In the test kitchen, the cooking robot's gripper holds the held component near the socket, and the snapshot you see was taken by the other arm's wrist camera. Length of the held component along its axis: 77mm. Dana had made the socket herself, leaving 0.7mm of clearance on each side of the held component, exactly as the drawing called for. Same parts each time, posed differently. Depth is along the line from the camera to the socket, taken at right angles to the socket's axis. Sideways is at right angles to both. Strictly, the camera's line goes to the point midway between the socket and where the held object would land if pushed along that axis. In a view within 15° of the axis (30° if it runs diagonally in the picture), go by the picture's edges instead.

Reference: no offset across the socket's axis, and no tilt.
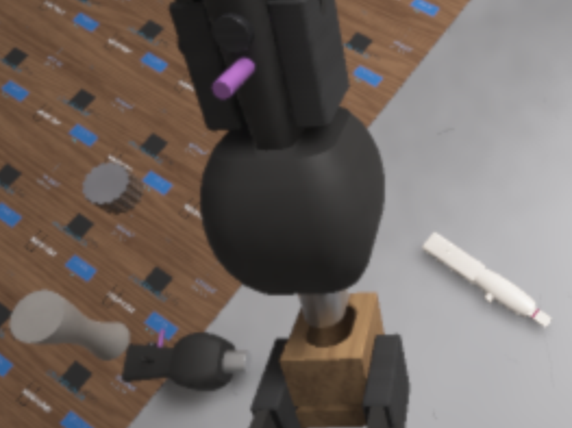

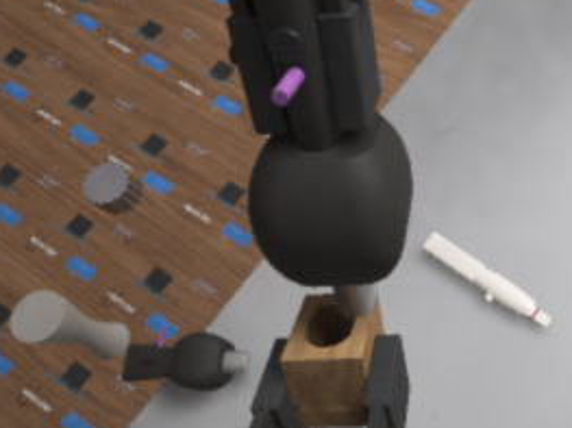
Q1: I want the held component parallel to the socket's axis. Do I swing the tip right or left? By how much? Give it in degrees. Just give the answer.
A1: 0 degrees
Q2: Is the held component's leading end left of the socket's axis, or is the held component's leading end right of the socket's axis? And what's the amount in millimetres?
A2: right, 7.2 mm
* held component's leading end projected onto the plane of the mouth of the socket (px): (358, 300)

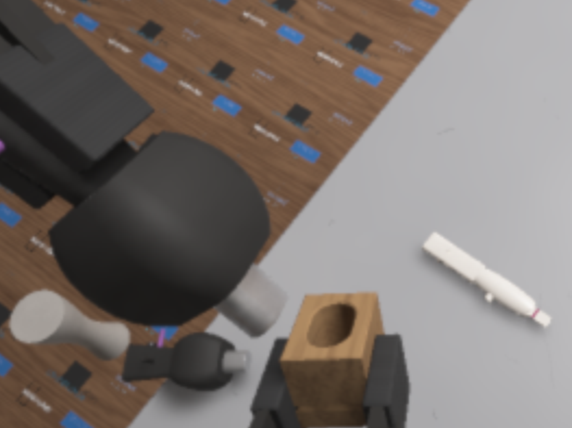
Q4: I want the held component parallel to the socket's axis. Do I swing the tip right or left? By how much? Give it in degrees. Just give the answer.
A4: left, 30 degrees
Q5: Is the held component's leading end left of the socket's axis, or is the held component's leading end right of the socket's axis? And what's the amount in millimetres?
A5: left, 12.3 mm
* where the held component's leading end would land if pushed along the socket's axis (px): (273, 324)

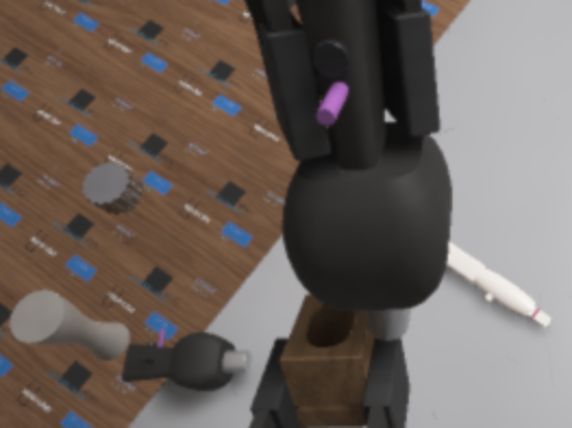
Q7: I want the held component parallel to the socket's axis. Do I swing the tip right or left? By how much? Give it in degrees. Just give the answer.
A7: 0 degrees
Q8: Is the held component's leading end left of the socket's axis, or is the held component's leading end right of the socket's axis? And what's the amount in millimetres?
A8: right, 13.3 mm
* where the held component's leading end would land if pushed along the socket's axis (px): (391, 323)

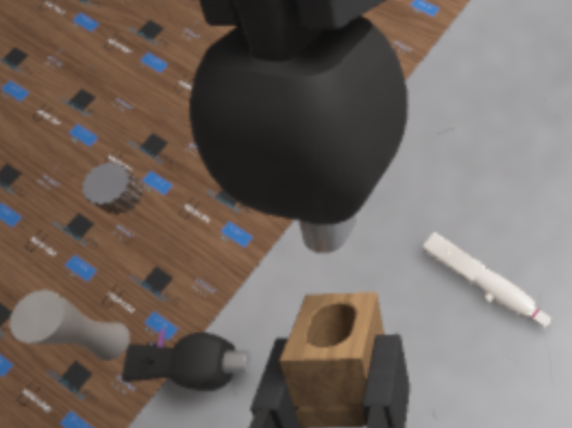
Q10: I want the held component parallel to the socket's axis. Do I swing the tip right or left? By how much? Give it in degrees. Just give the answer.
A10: right, 1 degree
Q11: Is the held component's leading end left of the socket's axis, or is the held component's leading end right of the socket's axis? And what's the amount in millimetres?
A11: right, 4.3 mm
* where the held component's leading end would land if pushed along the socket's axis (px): (348, 314)

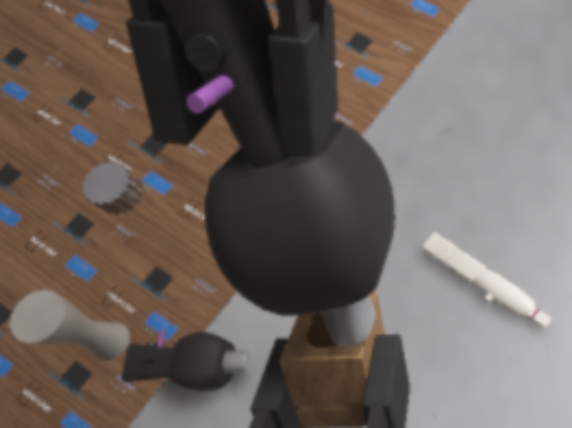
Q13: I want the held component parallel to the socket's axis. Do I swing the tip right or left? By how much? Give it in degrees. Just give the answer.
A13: left, 9 degrees
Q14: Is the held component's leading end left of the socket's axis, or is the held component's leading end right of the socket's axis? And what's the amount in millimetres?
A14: right, 4.9 mm
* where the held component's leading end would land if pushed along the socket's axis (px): (356, 334)

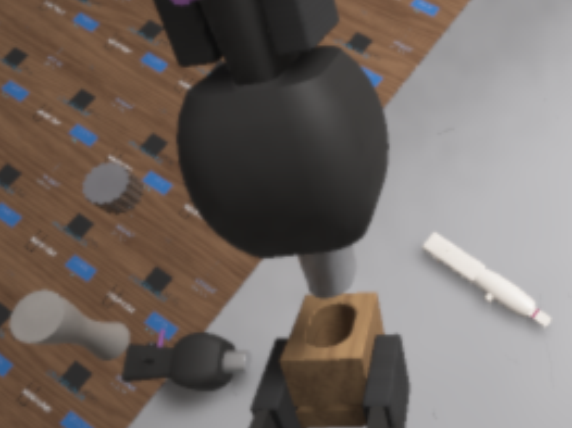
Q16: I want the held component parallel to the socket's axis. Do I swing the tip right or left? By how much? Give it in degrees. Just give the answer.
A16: left, 4 degrees
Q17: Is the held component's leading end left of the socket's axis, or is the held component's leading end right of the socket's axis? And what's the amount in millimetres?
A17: right, 2.8 mm
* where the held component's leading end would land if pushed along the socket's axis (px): (349, 344)

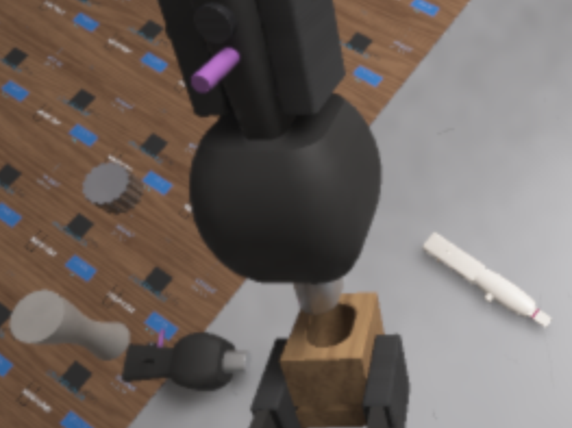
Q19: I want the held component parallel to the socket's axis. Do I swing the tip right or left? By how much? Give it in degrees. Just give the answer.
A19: left, 1 degree
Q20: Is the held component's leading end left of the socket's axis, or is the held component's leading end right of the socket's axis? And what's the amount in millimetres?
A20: left, 0.3 mm
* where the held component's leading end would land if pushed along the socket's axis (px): (328, 318)
